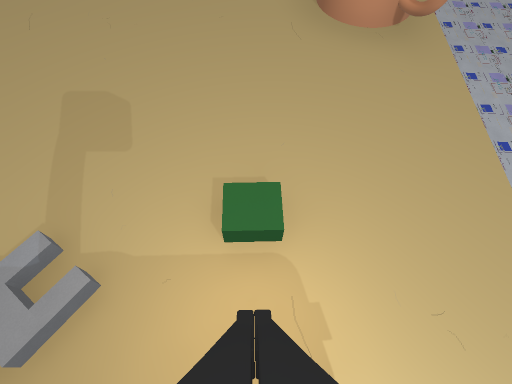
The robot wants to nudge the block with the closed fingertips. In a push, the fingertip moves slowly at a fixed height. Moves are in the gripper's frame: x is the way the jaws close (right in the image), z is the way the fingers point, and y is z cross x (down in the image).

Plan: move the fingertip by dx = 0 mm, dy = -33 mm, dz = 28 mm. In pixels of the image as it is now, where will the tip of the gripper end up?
(252, 231)

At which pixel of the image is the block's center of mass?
(252, 211)

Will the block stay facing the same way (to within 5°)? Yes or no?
Yes
